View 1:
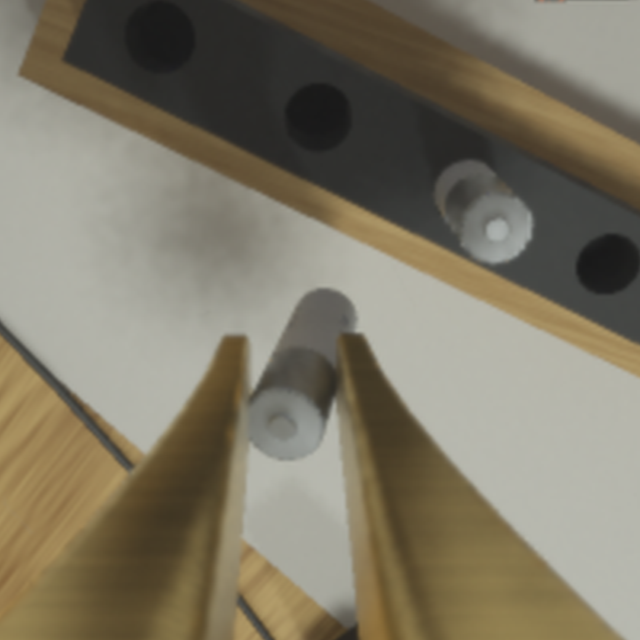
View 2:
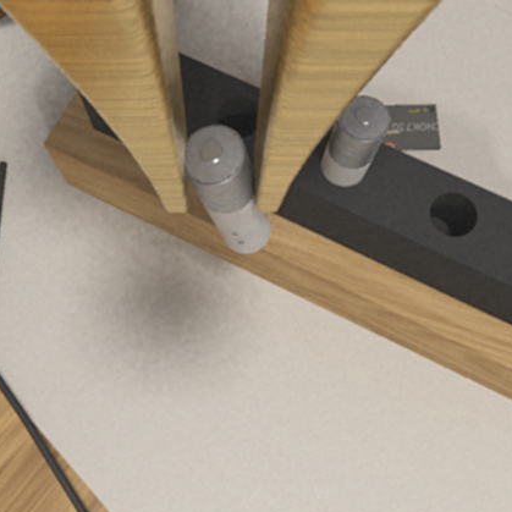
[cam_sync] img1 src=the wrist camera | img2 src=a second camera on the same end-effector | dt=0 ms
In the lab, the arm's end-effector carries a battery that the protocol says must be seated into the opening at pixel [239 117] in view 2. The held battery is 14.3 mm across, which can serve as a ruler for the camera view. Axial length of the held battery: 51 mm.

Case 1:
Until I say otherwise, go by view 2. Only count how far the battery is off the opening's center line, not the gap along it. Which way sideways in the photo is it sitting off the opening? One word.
right

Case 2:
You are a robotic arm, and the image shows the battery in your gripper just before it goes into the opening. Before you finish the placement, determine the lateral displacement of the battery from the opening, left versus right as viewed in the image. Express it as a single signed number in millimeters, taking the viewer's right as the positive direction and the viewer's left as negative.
+4.9 mm

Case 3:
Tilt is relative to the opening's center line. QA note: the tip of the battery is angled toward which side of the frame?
Right

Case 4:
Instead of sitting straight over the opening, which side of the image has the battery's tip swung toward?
Right

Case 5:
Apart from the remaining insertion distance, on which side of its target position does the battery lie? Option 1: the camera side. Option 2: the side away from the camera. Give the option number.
1
